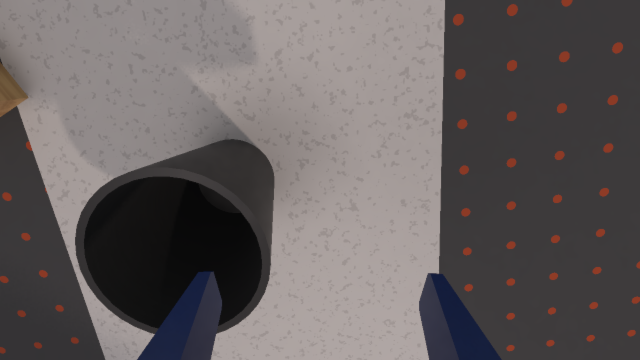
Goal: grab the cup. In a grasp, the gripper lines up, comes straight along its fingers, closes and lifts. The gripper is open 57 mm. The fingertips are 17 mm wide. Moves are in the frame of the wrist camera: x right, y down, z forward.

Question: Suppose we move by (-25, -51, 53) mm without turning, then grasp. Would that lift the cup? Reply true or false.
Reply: false

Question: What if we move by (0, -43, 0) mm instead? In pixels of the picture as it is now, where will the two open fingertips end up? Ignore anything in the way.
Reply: (217, 130) and (423, 131)

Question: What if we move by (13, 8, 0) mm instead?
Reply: (264, 314) and (468, 316)
